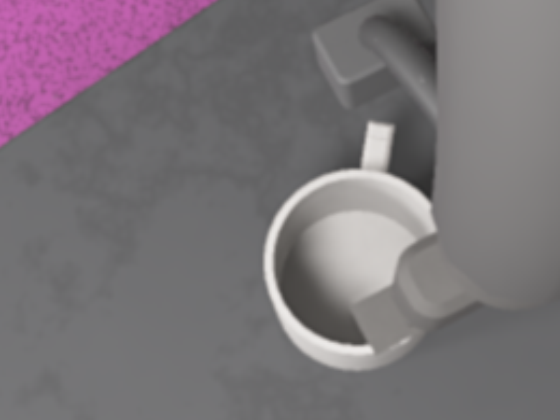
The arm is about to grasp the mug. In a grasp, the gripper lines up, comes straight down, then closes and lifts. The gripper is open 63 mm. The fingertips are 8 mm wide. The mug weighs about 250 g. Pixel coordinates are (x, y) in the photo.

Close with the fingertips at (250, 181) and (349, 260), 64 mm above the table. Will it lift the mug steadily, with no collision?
Yes
